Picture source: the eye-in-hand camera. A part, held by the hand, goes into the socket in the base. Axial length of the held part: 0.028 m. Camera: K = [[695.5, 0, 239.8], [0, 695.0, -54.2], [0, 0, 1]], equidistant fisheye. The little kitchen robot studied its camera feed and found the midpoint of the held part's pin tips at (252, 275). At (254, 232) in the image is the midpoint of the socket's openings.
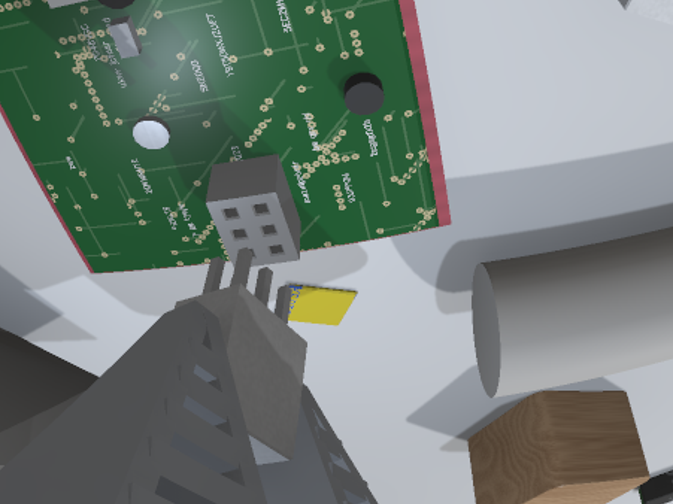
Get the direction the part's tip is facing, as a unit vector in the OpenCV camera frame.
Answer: [0.16, -0.43, 0.89]
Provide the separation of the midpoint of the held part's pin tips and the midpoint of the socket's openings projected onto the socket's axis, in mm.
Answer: 13.0 mm
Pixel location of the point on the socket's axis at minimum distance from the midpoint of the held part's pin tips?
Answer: (248, 291)
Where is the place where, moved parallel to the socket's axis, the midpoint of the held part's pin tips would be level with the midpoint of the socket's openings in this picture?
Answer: (257, 215)
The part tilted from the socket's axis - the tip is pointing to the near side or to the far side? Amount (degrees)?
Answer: Near side, 3°
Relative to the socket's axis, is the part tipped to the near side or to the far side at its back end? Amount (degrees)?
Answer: Far side, 3°
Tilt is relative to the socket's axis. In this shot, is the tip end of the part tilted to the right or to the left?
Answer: It's tilted to the right.
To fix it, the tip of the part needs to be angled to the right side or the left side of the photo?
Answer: It needs to be angled to the left side.
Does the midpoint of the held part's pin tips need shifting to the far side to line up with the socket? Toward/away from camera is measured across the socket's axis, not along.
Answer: Yes
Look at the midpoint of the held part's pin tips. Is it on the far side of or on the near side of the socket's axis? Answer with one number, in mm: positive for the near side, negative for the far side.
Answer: 4.2
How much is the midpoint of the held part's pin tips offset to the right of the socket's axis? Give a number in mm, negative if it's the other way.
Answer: 0.3
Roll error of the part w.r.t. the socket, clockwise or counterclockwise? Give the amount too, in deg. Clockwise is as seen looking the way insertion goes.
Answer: Counterclockwise, 20°
